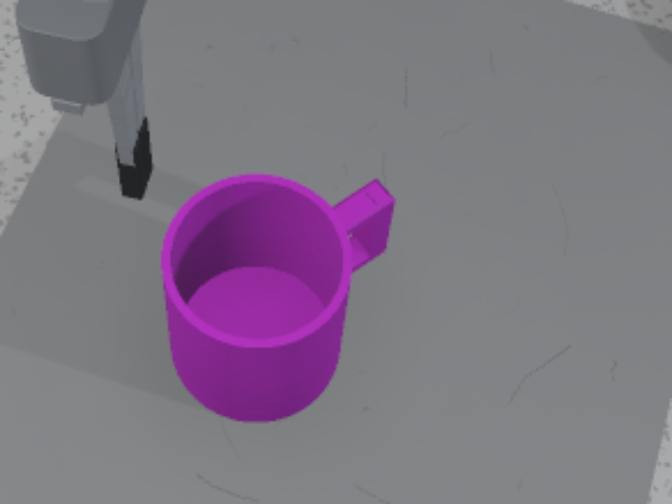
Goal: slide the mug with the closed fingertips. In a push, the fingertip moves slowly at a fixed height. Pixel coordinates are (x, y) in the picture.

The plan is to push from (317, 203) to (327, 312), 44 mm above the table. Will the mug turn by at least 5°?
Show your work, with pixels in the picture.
In the picture, it goes mostly down.
The center of mass is at (268, 299). Projected to the push's height, it's at (268, 289).
The push's line passes right of the center of mass.
Pushing down, right of the center of mass, turns it clockwise.
Answer: Yes.
